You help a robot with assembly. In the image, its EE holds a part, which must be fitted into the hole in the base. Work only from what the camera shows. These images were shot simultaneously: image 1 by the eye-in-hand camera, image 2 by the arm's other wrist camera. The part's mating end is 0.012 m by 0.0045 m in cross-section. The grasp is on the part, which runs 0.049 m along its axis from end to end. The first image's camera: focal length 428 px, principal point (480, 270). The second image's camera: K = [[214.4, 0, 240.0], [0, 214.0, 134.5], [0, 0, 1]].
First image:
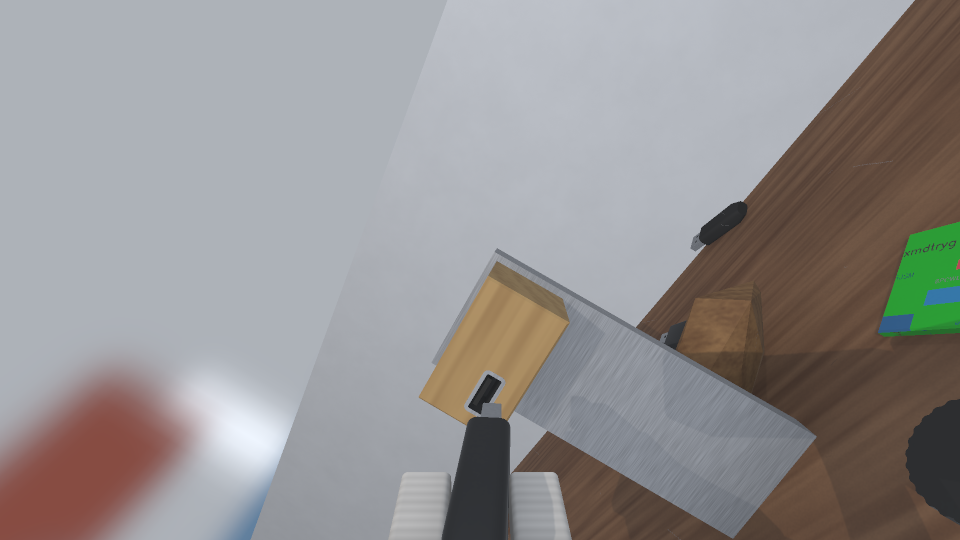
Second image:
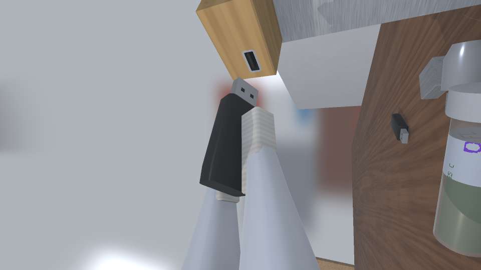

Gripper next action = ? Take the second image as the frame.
Turn the part 29° clockwise, as seen from its rear end. Move the part 4.7 mm away from the camera. Then guide it straight in.
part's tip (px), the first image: (492, 425)
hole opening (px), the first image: (484, 394)
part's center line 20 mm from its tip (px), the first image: (485, 479)
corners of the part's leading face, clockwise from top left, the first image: (482, 402), (501, 403), (501, 448), (482, 447)
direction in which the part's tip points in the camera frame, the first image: [0.09, -0.18, 0.98]
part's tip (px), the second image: (246, 85)
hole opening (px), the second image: (252, 61)
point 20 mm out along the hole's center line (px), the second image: (244, 90)
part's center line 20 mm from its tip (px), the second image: (238, 121)
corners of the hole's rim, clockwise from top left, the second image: (243, 52), (252, 51), (259, 69), (251, 70)
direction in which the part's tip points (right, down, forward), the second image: [0.17, -0.86, 0.49]
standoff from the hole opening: 21.2 mm
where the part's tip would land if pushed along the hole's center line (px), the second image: (254, 54)
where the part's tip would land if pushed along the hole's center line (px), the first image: (498, 388)
